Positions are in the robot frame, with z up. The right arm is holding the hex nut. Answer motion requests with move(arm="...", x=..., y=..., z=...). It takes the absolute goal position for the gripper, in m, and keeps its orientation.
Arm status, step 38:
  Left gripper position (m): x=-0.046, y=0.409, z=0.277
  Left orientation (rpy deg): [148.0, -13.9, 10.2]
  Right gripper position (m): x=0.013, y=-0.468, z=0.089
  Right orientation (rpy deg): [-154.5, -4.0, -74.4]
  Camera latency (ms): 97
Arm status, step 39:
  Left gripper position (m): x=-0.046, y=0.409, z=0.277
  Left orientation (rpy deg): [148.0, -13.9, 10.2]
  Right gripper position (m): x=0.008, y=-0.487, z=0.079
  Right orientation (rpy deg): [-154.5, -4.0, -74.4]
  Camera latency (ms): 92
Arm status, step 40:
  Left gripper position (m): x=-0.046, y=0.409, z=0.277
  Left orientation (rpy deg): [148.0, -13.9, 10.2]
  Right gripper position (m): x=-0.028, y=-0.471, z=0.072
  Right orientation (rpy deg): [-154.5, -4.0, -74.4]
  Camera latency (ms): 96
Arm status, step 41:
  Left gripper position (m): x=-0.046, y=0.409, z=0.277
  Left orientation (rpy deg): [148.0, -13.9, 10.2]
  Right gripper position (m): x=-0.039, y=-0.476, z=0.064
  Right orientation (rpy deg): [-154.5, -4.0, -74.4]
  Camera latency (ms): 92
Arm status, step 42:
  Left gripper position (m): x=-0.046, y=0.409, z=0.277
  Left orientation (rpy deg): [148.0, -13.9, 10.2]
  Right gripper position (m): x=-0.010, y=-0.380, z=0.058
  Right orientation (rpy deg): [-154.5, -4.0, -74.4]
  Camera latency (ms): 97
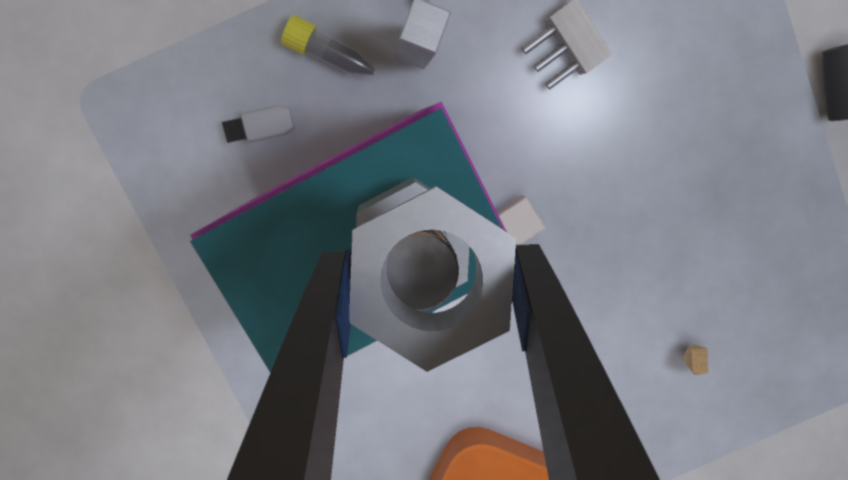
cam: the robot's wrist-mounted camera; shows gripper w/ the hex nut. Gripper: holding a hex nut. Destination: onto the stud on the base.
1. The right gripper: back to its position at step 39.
move(arm="right", x=0.008, y=-0.487, z=0.079)
